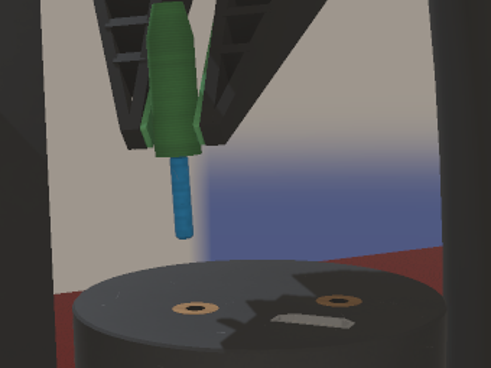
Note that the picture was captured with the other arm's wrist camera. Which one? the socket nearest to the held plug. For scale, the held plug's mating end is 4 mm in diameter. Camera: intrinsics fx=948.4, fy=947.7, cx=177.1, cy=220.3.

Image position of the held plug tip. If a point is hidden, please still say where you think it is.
(184, 238)

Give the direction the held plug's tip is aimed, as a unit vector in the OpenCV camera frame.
[0.07, 0.99, 0.15]

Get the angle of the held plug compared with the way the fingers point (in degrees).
48

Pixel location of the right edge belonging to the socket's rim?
(205, 308)

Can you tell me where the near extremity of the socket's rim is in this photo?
(195, 310)

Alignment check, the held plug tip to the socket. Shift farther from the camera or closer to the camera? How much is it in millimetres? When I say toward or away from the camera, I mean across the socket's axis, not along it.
3.0 mm closer

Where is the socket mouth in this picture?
(195, 308)

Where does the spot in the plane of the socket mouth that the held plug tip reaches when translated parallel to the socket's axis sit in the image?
(186, 305)

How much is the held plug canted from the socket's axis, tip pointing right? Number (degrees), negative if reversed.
3

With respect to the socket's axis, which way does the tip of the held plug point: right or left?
right

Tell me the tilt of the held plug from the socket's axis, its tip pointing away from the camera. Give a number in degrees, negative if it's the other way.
-1

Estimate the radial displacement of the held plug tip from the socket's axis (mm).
3.6

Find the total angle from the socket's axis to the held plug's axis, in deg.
3
